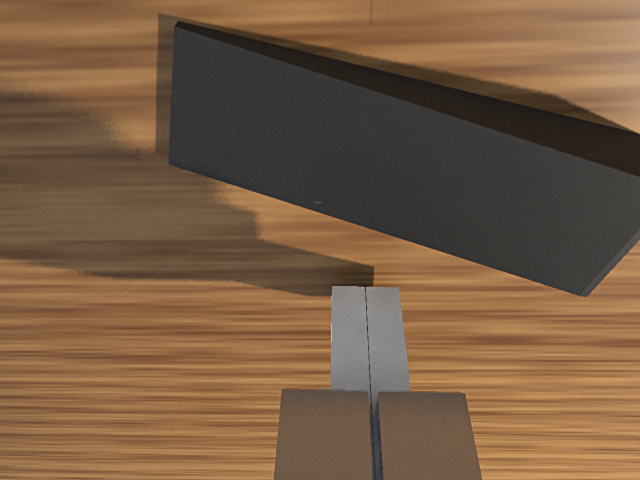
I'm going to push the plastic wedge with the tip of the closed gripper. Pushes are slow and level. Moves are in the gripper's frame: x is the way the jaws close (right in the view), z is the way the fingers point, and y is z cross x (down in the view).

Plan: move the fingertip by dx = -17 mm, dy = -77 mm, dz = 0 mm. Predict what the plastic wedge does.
It slides, and turns clockwise by about 40° (seen from above).

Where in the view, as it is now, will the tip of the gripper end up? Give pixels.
(298, 36)

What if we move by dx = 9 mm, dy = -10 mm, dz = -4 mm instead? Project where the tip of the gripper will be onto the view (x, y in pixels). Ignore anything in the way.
(400, 284)

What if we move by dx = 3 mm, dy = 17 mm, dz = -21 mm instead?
(373, 391)
